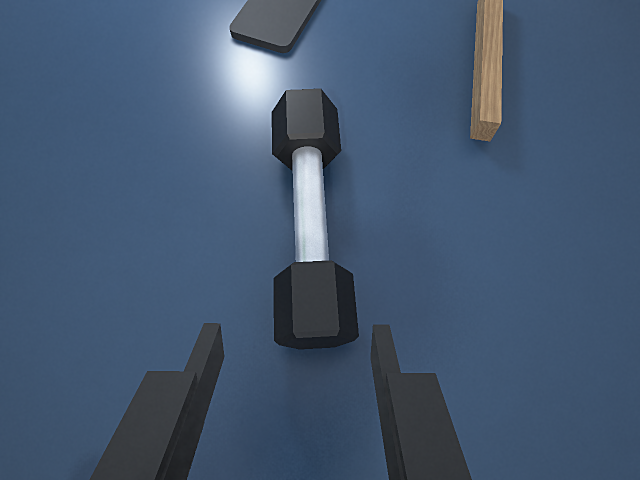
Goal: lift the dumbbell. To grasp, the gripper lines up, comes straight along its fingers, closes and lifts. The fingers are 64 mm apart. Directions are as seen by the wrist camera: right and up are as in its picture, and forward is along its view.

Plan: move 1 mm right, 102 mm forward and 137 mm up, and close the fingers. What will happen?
The fingers miss it, and close on air.
